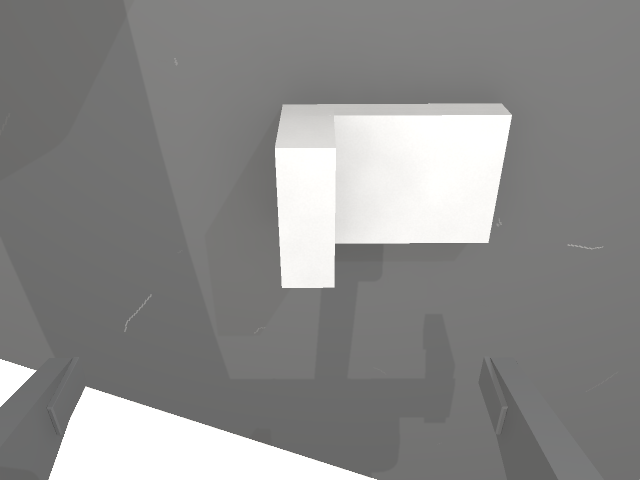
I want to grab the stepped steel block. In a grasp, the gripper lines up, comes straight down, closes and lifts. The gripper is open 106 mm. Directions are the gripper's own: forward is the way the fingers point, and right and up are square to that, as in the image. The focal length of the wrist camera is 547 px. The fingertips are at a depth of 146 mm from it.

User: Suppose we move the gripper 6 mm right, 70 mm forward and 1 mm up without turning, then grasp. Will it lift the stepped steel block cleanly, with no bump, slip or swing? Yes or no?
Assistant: Yes

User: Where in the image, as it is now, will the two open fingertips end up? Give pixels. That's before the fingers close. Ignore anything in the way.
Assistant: (168, 233) and (451, 232)

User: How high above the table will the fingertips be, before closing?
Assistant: 27 mm
